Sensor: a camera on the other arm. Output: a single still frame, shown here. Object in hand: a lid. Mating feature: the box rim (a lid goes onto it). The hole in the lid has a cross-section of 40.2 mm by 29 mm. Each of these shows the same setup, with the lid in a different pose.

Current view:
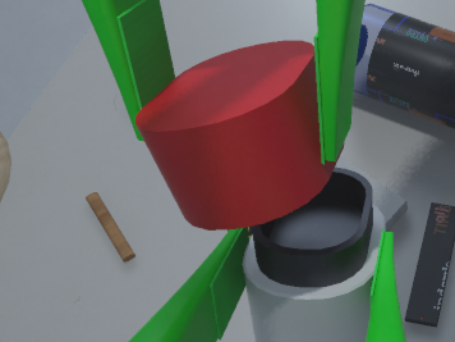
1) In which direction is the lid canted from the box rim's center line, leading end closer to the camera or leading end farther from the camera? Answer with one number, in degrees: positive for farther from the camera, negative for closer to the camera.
-6
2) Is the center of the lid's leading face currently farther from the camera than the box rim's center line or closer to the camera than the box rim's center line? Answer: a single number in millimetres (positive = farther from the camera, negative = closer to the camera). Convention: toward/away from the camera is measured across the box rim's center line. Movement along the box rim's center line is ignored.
-6.4
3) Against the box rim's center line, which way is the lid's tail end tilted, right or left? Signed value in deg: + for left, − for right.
14
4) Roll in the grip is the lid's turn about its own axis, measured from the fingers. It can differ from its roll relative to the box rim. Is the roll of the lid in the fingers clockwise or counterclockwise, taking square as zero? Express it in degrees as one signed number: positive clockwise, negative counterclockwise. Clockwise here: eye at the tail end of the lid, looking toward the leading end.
0
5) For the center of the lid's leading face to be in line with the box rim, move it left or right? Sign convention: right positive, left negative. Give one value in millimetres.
10.2

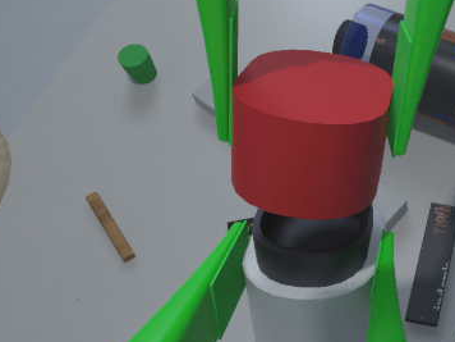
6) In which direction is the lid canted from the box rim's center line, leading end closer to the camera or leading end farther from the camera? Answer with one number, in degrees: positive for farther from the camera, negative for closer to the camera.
-4
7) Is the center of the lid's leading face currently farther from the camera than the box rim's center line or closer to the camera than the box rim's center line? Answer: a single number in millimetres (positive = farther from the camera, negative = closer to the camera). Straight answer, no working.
0.3
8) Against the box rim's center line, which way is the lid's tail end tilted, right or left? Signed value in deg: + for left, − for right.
-8
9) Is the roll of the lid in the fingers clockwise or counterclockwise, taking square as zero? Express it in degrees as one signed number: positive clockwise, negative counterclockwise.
12
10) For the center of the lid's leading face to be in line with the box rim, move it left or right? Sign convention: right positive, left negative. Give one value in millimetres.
0.3

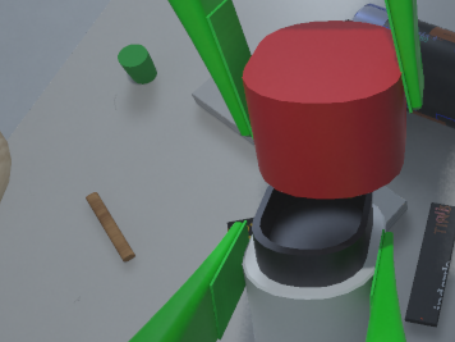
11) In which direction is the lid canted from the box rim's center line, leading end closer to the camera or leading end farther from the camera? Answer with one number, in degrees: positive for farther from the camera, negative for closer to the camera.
0
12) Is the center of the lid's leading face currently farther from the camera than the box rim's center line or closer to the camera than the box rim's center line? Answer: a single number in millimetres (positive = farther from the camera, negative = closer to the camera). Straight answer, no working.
1.2
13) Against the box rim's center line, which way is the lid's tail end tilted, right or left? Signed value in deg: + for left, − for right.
2
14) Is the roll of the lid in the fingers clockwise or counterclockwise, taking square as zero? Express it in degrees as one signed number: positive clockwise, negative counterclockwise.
1
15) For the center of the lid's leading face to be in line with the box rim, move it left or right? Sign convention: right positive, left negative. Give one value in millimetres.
-6.1

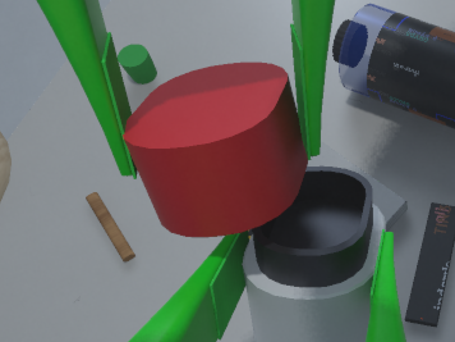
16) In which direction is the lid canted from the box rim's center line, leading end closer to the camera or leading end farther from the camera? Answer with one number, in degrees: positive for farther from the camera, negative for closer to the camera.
-3
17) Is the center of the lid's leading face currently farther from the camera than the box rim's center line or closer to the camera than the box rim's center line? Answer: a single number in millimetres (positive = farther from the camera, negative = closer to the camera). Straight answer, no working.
6.1
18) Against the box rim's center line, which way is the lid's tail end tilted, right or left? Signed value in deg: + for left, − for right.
8
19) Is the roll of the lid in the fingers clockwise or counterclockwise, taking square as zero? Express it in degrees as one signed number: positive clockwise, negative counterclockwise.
18
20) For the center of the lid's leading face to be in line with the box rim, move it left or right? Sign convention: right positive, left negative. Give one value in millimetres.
18.2

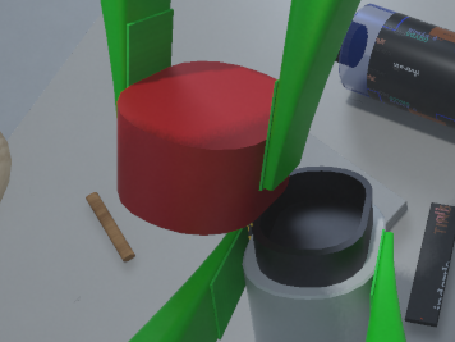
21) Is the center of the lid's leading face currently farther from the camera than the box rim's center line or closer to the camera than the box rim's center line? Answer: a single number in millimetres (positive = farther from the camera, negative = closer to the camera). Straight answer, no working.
9.5
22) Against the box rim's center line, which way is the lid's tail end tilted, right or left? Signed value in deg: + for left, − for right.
-13
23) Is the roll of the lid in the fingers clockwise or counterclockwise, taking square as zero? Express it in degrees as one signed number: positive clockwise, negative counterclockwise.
0
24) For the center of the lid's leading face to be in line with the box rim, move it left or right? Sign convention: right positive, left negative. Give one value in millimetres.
25.0

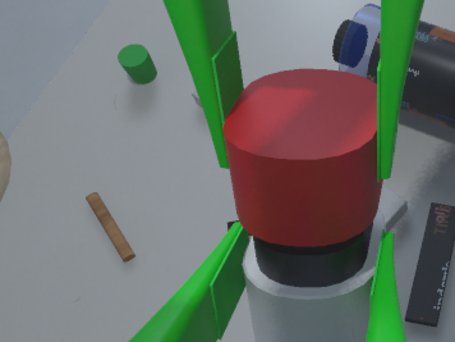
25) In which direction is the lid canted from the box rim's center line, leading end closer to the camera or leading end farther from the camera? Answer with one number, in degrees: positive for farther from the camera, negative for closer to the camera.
0
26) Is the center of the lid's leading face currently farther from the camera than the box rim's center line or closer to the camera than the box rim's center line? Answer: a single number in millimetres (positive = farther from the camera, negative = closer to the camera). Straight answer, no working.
0.0
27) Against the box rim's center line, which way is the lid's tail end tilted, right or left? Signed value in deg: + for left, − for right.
0
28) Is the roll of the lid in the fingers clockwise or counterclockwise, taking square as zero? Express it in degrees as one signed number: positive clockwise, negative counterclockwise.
0
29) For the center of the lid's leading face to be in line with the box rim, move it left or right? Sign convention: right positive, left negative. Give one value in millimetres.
0.0

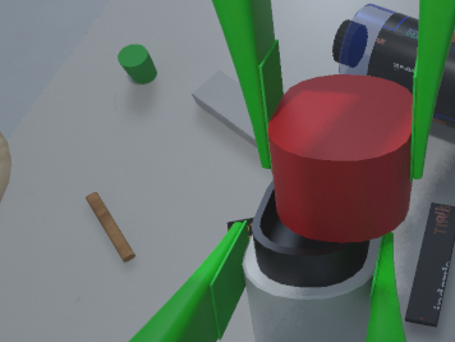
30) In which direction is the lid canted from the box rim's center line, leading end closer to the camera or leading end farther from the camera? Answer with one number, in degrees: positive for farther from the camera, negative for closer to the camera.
0
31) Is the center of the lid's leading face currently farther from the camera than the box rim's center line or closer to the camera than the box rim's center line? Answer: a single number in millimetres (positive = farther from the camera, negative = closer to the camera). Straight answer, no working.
6.4
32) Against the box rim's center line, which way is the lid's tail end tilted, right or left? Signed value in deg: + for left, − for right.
0
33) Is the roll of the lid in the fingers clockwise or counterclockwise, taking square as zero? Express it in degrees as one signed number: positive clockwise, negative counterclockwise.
0
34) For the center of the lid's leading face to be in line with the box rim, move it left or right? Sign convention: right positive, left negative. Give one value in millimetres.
-8.6
